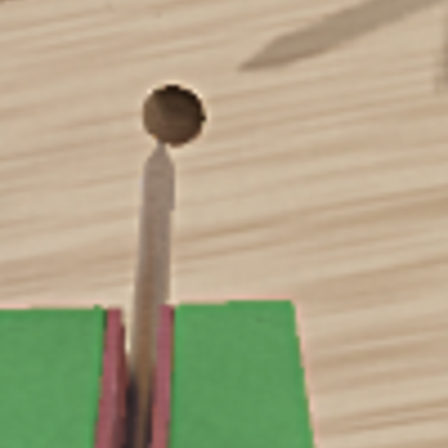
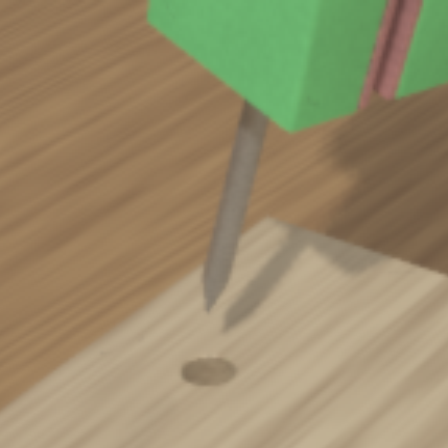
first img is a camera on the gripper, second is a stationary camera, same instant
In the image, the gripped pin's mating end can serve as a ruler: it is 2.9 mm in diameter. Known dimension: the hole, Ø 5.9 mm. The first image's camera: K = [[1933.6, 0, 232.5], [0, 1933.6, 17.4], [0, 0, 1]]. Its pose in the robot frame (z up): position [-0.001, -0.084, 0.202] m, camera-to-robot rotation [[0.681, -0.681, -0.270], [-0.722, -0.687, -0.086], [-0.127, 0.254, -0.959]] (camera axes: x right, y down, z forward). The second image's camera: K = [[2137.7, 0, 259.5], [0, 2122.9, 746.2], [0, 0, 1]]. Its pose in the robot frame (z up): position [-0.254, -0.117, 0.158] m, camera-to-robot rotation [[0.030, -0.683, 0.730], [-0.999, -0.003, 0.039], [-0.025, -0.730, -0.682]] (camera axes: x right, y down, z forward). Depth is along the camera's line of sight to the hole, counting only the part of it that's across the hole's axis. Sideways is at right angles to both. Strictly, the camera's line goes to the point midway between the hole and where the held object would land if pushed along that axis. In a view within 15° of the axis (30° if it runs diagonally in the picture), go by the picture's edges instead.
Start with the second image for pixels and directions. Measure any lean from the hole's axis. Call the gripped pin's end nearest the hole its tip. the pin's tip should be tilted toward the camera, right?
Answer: yes
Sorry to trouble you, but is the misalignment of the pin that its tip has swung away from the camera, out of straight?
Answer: Yes
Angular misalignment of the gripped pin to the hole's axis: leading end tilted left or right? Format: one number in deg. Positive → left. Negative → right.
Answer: 13
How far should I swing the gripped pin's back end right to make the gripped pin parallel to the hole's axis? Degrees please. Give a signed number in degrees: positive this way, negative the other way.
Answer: -13
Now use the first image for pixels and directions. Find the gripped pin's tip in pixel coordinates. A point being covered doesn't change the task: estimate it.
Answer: (160, 143)
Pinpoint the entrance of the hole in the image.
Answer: (173, 115)
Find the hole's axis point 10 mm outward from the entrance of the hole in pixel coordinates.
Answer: (156, 150)
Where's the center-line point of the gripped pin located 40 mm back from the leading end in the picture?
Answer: (142, 433)
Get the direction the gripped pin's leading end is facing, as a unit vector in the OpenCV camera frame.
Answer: [0.00, -0.46, 0.89]
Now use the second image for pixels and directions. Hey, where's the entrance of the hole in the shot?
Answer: (208, 370)
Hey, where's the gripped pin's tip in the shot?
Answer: (207, 311)
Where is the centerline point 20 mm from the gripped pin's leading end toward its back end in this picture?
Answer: (247, 147)
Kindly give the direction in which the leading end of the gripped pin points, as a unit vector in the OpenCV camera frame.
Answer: [-0.21, 0.66, 0.72]
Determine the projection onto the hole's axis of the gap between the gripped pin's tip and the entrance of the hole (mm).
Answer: 7 mm
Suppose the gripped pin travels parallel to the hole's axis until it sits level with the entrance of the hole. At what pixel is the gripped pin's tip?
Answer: (210, 371)
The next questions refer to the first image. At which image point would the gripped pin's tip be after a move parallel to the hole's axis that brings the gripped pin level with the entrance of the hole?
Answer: (173, 118)
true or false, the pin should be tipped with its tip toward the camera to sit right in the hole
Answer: false
